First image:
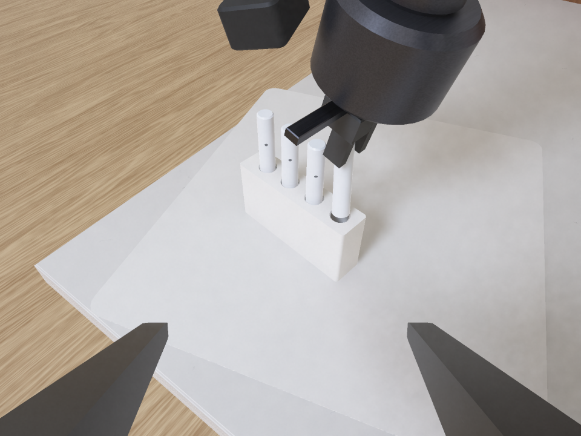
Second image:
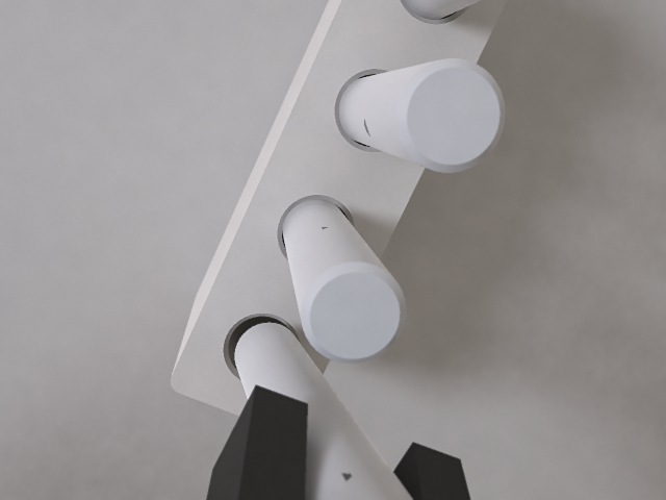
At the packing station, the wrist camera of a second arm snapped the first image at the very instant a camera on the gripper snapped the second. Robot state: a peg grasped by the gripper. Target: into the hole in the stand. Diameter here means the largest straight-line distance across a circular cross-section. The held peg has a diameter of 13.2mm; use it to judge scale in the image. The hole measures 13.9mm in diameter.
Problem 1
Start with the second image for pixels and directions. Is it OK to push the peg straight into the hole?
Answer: Not yet. Tilt the peg's back end 8 degrees left and 4 degrees to the far side, pivoting on its leading end. Shift the peg 1 mm left. Then guide it straight in.

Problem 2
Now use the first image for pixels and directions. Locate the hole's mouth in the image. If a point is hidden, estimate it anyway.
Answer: [339, 215]

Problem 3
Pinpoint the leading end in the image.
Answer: [340, 213]

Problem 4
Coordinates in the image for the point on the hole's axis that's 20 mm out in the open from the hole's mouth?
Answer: [342, 195]

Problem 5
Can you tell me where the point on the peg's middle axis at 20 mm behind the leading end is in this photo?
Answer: [342, 191]

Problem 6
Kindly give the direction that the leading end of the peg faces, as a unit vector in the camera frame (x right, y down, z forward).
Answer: [0.03, 0.79, 0.62]

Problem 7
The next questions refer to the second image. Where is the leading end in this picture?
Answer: [266, 353]

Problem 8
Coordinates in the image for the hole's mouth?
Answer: [262, 349]

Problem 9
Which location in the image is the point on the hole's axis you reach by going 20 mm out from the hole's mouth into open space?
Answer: [263, 391]

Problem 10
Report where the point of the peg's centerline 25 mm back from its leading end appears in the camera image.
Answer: [289, 396]

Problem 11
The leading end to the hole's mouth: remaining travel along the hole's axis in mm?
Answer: 1 mm

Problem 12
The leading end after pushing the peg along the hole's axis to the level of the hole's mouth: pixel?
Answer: [266, 351]

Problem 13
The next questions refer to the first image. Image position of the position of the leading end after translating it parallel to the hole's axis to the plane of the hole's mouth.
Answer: [340, 214]

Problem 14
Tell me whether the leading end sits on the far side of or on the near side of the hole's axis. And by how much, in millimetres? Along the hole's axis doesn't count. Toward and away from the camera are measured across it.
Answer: 1 mm to the far side
